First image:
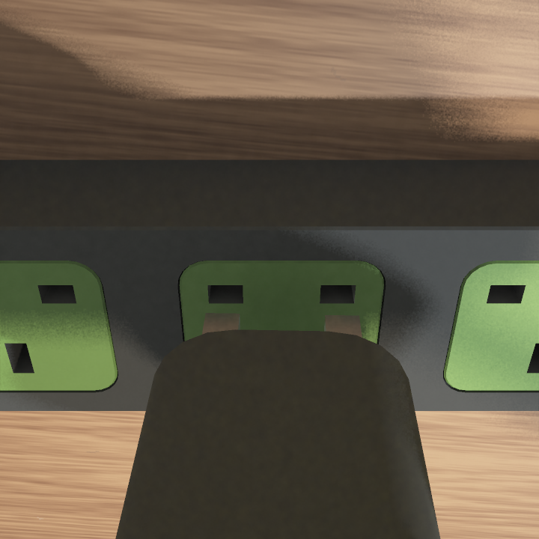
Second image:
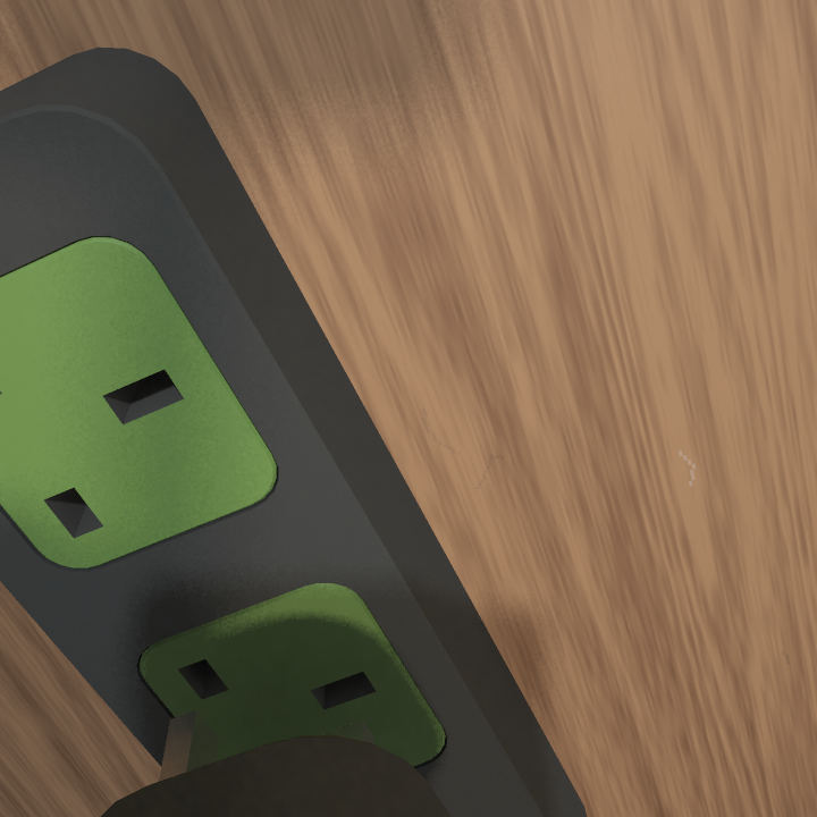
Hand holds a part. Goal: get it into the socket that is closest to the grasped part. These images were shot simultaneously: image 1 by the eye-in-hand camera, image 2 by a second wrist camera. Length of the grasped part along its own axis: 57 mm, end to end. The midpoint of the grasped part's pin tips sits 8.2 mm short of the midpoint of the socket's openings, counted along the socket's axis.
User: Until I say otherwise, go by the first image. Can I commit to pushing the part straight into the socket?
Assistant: Yes. It's lined up and straight, so guide it straight in.
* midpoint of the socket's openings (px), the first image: (281, 331)
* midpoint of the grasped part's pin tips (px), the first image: (281, 358)
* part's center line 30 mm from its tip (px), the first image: (279, 488)
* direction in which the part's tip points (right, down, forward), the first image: [0.03, -0.58, 0.82]
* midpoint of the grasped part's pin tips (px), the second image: (294, 751)
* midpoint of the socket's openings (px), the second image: (297, 707)
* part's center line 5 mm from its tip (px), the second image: (293, 781)
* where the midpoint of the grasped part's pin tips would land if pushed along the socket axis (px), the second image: (297, 707)
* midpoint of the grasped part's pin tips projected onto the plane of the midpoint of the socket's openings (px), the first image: (281, 331)
